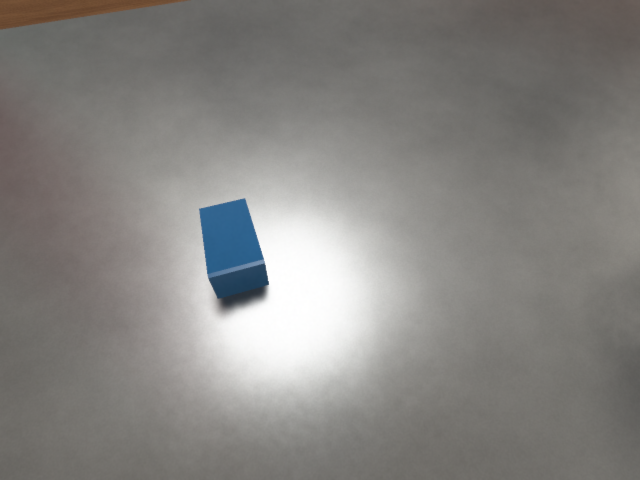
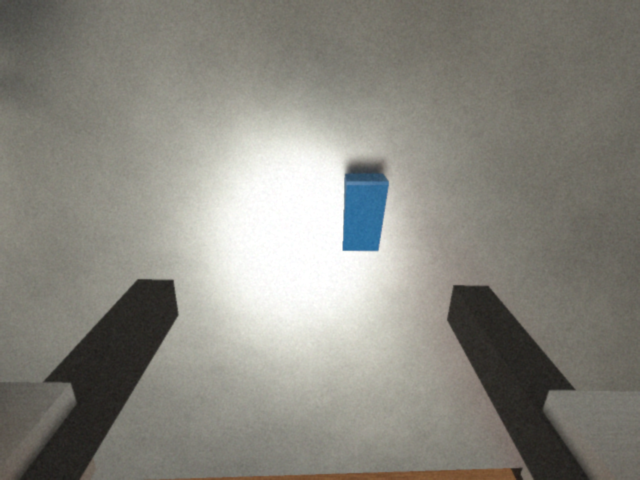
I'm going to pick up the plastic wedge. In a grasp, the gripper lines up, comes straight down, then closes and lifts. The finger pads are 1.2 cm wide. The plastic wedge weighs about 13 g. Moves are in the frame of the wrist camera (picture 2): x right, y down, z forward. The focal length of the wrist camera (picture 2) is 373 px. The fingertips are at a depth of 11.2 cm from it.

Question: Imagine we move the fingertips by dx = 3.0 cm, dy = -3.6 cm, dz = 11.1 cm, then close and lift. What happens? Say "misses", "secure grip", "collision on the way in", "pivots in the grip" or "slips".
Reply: secure grip

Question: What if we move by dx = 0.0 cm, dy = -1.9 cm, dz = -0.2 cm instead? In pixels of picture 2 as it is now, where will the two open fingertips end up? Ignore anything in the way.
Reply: [174, 231] and [451, 237]

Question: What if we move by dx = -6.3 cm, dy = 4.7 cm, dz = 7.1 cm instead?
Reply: [103, 370] and [270, 373]

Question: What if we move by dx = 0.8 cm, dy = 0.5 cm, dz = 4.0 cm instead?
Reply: [233, 293] and [434, 297]

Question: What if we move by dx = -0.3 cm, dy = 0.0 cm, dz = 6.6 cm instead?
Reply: [223, 275] and [395, 278]

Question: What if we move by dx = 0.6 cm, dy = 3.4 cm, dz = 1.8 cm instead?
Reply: [213, 385] and [447, 389]

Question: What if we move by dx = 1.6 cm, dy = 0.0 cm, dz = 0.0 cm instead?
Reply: [231, 296] and [503, 301]
